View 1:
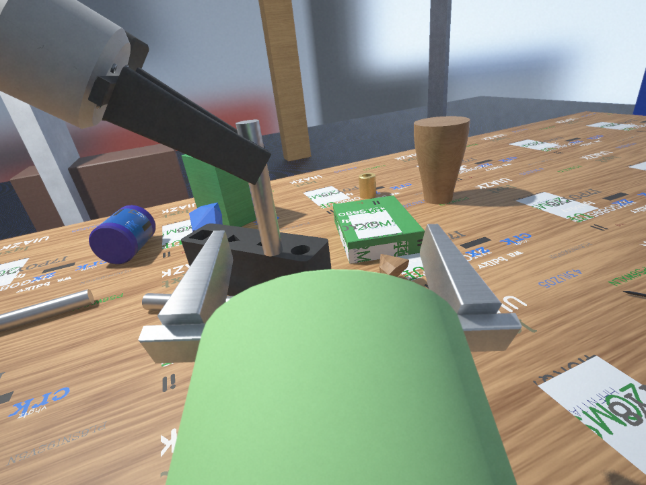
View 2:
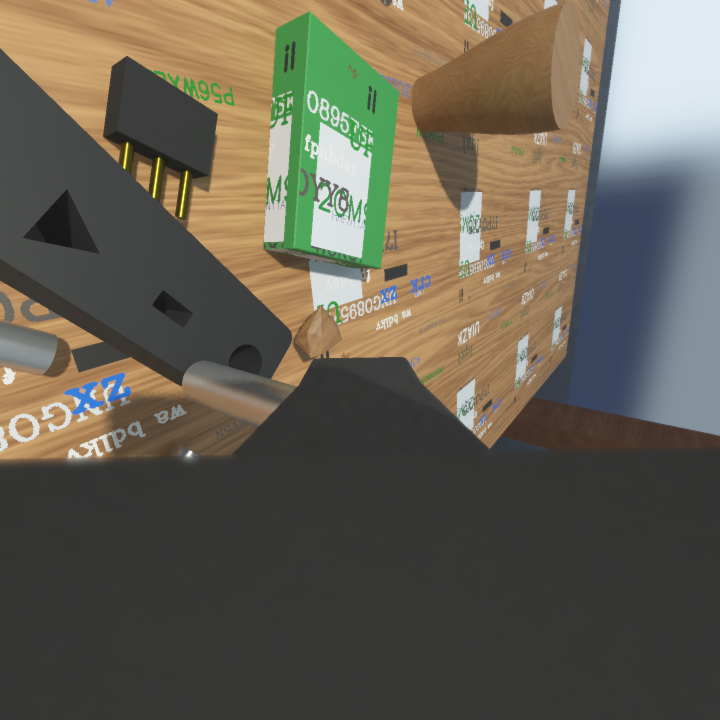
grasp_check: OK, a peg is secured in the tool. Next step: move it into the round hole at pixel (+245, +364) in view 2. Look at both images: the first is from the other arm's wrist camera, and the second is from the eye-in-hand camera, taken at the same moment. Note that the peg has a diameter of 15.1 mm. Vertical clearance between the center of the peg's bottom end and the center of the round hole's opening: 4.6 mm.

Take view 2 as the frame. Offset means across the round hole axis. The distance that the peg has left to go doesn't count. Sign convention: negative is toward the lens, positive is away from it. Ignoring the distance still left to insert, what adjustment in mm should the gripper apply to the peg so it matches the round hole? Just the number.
18.5
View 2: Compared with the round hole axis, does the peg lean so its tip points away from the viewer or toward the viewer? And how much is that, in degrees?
0°
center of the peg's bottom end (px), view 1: (273, 251)
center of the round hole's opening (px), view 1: (300, 249)
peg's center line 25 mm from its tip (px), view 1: (267, 222)
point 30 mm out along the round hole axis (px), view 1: (294, 215)
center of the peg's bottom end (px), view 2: (202, 381)
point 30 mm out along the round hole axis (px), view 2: (297, 378)
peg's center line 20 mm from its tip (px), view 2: (237, 393)
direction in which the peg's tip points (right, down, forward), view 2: [-0.78, -0.17, 0.60]
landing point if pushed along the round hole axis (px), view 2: (195, 379)
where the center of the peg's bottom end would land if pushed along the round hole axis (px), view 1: (274, 256)
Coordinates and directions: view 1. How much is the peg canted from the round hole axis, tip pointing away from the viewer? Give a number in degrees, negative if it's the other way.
0
